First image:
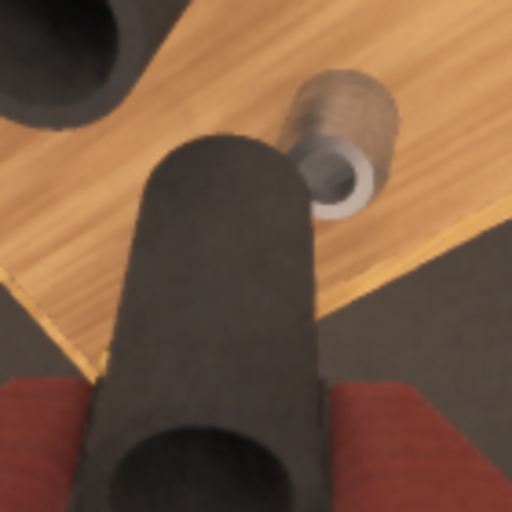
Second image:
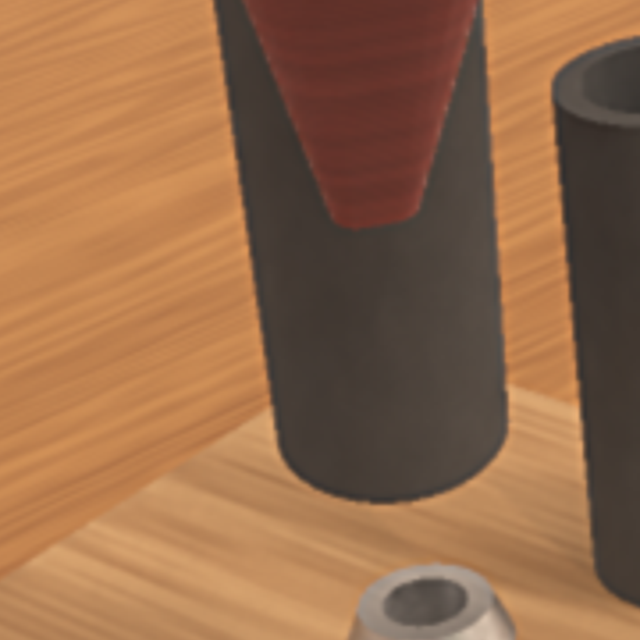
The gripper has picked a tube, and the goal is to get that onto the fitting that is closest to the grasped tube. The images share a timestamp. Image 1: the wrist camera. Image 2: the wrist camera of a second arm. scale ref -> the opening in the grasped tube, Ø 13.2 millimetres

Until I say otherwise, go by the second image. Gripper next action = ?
Swing the tube's rear end 9.4° to the far side, pivoting on its leading end. Move the tube 0.06 cm right and 0.87 cm to the near side. Then slide it straight on.
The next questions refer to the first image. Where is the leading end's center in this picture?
(226, 210)
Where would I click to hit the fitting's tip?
(326, 178)
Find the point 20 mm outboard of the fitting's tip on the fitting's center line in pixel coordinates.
(296, 277)
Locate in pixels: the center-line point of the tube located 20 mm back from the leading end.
(217, 322)
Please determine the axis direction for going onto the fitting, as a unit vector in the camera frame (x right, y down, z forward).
[0.19, -0.51, 0.84]
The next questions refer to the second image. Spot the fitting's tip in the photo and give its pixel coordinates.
(425, 601)
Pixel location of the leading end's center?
(392, 430)
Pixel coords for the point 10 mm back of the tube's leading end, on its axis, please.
(381, 320)
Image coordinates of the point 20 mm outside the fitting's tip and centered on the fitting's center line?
(392, 360)
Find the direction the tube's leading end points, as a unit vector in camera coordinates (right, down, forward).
[0.05, 0.69, 0.72]
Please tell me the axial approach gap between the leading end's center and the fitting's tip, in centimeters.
0.96
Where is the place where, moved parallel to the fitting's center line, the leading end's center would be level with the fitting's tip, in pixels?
(408, 540)
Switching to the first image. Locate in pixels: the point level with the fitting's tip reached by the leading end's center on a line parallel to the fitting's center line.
(245, 167)
